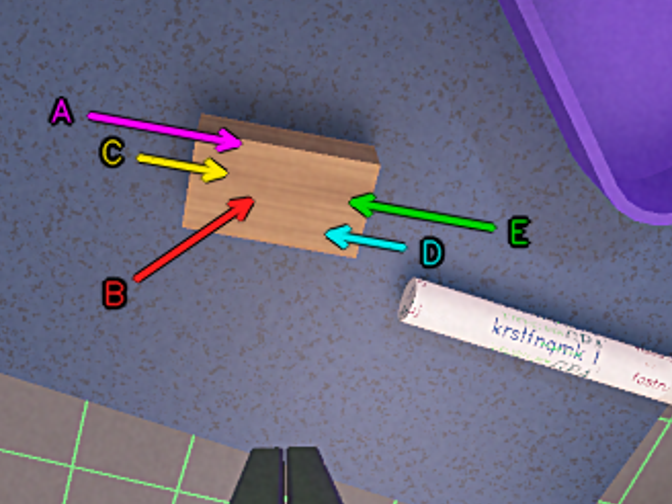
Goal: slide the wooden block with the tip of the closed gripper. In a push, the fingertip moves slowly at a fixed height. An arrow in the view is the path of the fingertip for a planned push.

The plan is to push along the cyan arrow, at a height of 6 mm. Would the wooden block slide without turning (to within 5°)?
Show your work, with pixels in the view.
The push goes from [402, 247] to [329, 234].
In the view, it goes mostly left.
The center of mass is at [278, 186].
The push's line passes below the center of mass.
Pushing left, below the center of mass, turns it clockwise.
Answer: No.
